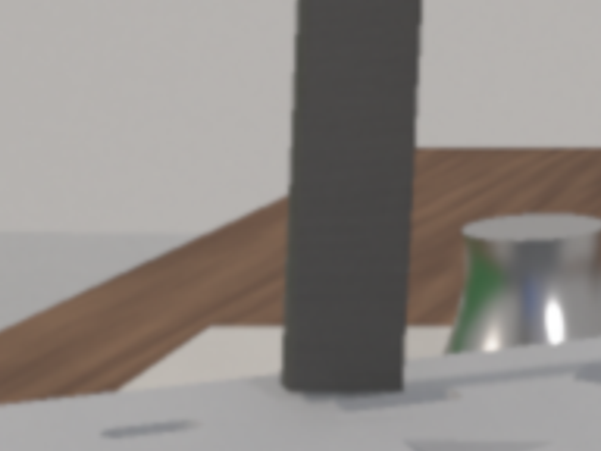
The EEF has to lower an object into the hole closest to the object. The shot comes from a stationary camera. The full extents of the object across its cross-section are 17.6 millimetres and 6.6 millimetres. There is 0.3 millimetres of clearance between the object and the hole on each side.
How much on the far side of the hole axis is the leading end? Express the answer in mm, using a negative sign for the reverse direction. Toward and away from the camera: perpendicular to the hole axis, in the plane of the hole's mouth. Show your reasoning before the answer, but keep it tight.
Leading end at [341, 387], hole at [399, 399]
Gap along the axis ≈ 1.1 mm
Pushed straight in, it lands at [342, 394]
Its miss has a component of 8.3 px further from the camera
Scale that way ≈ 1.6 px/mm
Offset = 8.3 / 1.6 = 5.2 mm
Answer: 5.2
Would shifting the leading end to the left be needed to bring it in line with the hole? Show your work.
Leading end at [341, 387], hole at [399, 399]
Gap along the axis ≈ 1.1 mm
Pushed straight in, it lands at [342, 394]
Its miss has a component of 56.7 px to the left
Scale that way ≈ 6.8 px/mm
Offset = 56.7 / 6.8 = 8.3 mm
Answer: No
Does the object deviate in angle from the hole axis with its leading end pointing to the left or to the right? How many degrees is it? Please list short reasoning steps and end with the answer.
Leading end at [341, 387]
50 mm back along its center line: [357, 49]
If it were straight, that would be at [322, 50]
The difference has a component of 34.5 px to the right
At about 6.93 px/mm, that's 34.5 / 6.93 = 5.0 mm
Its top leans asin(5.0 / 50) = 6° that way, so its leading end points to the left
Answer: 6 degrees left
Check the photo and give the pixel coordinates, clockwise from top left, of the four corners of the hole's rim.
[332, 401], [451, 387], [466, 398], [345, 412]
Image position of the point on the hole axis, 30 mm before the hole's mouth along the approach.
[388, 197]
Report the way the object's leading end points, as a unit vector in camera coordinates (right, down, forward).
[-0.05, 0.98, 0.17]
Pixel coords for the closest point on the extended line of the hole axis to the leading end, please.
[398, 392]
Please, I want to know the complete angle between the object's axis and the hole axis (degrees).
6
